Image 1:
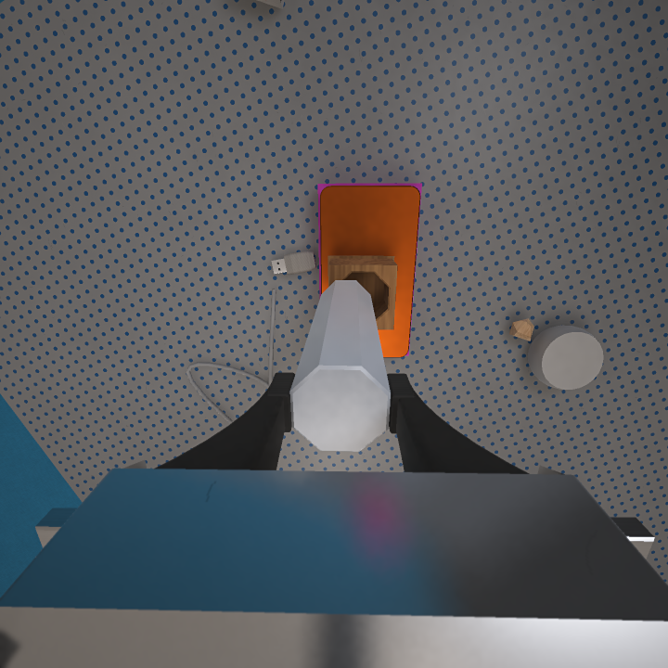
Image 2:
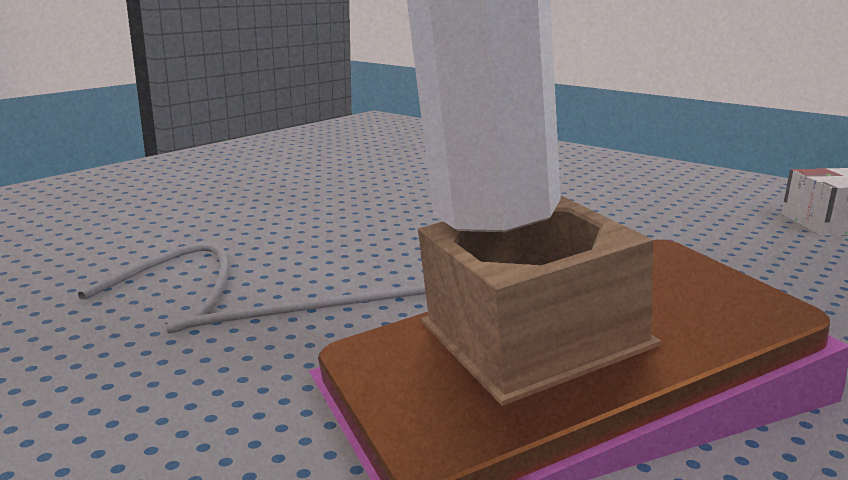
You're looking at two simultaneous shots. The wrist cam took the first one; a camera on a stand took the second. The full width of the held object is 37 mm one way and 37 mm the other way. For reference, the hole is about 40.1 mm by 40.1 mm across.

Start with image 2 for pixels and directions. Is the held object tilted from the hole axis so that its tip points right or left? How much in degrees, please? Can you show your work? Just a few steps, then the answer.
Tip at (497, 210)
50 mm back along its center line: (482, 47)
If it were straight, that would be at (484, 48)
The difference has a component of 2.0 px left
At about 3.51 px/mm, that's 2.0 / 3.51 = 0.6 mm
Its back end leans asin(0.6 / 50) = 1° that way, so its tip points right
Answer: 1 degree right
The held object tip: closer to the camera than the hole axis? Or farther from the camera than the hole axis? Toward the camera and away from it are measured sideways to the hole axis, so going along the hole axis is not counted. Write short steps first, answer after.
Image 2: tip at (497, 210), hole at (528, 232)
Image 1: tip at (345, 304), hole at (362, 298)
Let g be the gap along the axis, d the offset away from image 2's camera, and s the offset to the right in image 2
s ≈ -9.0 mm
In image 2 it looks 7.8 mm out along the axis: 0.92 g + 0.4 d + 0.01 s = 7.8
In image 1 it looks -13.0 mm across the axis (right is positive): -0.75 d + 0.66 s = -13.0
Solving: g = 4.5 mm, d = 9.4 mm
Answer: farther
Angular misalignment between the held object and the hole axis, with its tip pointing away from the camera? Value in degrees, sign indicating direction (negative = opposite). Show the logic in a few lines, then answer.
If it were straight, the held object would be seen about 68° from end-on
It's seen about 69° from end-on
Its back end leans 69 - 68 = 1° farther from the camera, so its tip points closer to the camera
Answer: -1
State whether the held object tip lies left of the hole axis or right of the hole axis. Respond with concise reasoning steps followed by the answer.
Tip at (497, 210), hole at (528, 232)
Gap along the axis ≈ 4.4 mm
Pushed straight in, it lands at (498, 222)
Its miss has a component of 29.2 px left
Scale that way ≈ 3.26 px/mm
Offset = 29.2 / 3.26 = 9.0 mm
Answer: left
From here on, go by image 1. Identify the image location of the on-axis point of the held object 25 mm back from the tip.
(345, 313)
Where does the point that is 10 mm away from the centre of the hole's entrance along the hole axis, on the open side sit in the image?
(362, 301)
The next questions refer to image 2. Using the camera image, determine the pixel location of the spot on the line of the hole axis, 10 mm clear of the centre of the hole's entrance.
(526, 202)
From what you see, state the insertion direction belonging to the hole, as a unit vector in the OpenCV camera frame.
[0.11, 0.91, 0.40]
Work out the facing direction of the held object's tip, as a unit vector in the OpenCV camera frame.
[0.12, 0.92, 0.38]
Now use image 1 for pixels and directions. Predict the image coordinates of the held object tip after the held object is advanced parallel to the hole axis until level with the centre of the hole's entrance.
(345, 302)
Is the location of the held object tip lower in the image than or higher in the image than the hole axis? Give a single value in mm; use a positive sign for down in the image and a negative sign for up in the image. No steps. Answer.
3.2
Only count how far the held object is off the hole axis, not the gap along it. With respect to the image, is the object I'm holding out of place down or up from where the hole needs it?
down
